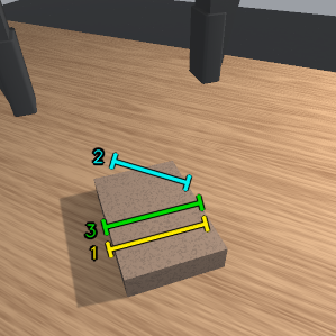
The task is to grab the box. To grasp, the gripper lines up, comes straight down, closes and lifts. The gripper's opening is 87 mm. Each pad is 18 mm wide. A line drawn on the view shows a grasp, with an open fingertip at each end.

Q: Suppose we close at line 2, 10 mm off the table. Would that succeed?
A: No.
